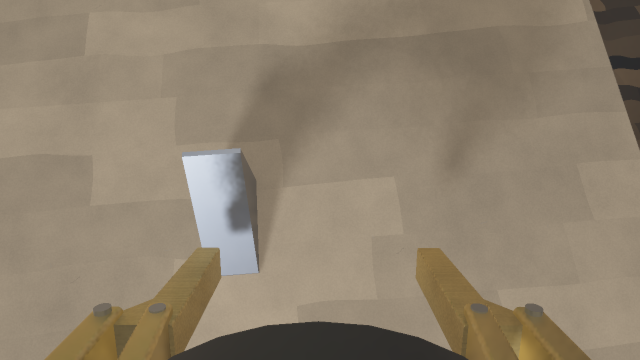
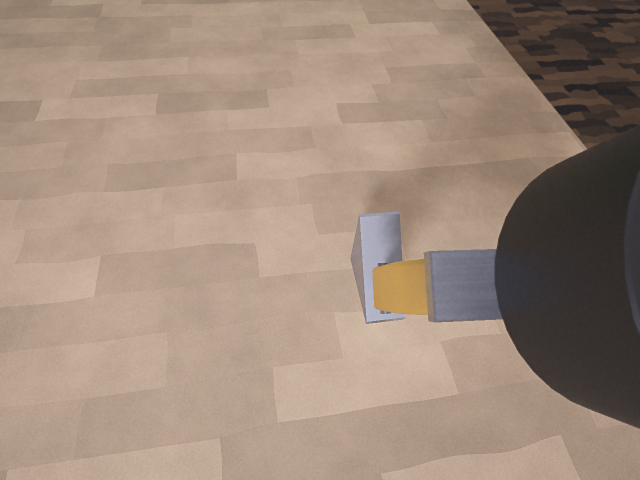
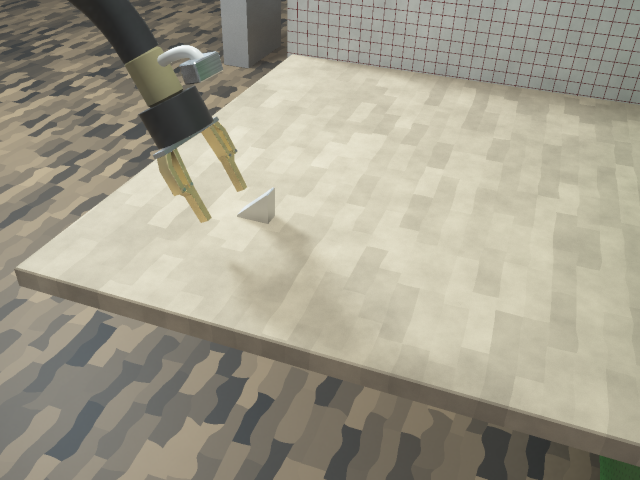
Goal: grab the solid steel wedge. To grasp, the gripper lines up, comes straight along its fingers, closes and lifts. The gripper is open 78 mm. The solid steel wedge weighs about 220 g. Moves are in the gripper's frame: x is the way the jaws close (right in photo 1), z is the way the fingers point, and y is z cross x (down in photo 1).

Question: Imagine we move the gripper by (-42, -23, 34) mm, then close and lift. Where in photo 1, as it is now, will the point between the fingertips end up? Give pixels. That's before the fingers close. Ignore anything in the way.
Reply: (227, 185)

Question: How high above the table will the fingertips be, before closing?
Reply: 18 mm

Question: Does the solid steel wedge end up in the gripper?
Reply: Yes.

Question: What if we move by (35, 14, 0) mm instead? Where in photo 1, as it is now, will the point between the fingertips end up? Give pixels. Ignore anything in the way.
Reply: (403, 296)

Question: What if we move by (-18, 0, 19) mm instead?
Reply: (278, 245)

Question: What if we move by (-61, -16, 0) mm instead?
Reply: (161, 225)

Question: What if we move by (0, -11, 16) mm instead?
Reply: (318, 224)

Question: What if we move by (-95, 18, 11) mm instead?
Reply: (98, 290)
